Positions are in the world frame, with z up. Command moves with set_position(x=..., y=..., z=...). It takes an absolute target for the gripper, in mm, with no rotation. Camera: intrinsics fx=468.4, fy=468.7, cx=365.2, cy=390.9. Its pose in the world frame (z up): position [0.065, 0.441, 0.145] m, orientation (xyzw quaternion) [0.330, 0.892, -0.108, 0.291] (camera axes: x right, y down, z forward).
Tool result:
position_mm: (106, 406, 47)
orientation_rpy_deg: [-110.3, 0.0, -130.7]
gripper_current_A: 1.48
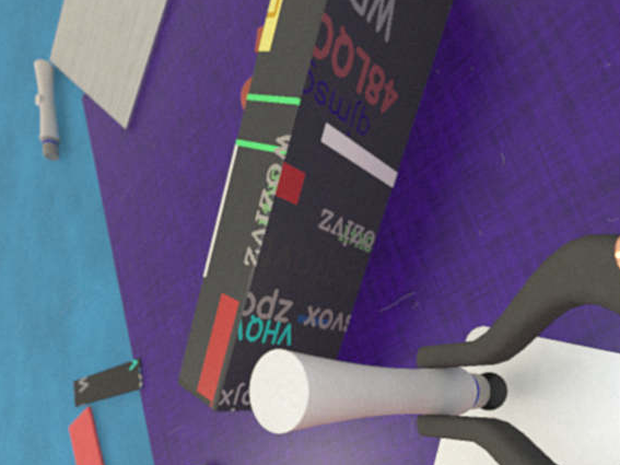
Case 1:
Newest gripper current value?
1.48 A
